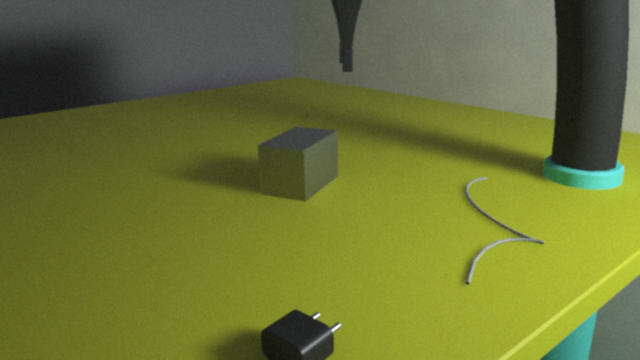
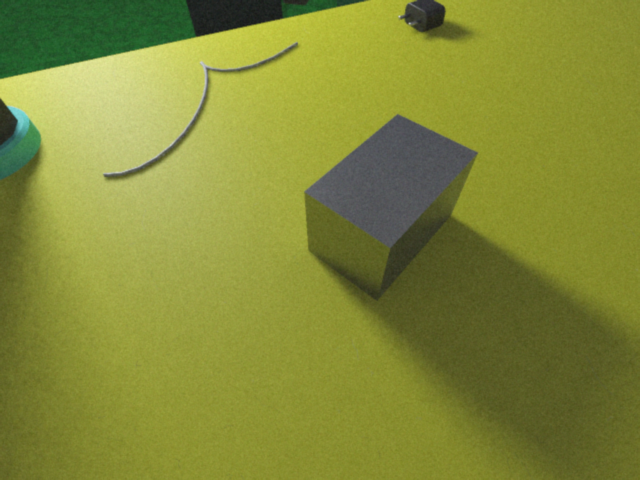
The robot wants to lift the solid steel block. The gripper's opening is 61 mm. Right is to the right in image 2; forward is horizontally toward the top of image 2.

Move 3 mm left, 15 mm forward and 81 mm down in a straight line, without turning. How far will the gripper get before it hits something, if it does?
All the way
